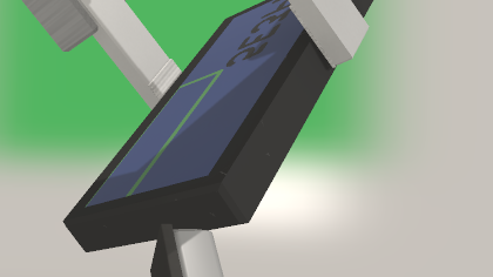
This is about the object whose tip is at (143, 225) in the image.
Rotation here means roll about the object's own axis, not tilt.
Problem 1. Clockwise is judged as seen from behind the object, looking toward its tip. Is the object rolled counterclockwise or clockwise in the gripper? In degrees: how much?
5° counterclockwise
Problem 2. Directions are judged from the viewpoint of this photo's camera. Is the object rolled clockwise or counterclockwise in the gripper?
Clockwise
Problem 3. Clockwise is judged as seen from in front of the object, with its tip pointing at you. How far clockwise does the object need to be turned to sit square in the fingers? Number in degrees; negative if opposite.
-5
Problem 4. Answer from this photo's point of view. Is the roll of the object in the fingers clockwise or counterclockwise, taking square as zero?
Clockwise
